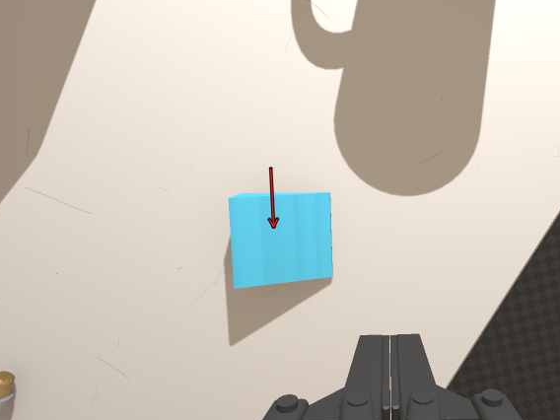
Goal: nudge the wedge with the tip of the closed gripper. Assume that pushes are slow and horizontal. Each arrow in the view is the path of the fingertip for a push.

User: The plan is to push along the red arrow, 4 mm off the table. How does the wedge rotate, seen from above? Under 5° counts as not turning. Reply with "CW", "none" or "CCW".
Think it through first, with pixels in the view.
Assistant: The push goes from (270, 168) to (273, 226).
In the view, it goes mostly down.
The center of mass is at (272, 237).
The push's line passes through the center of mass.
Pushing down, through the center of mass, slides it with almost no turn.
Answer: none
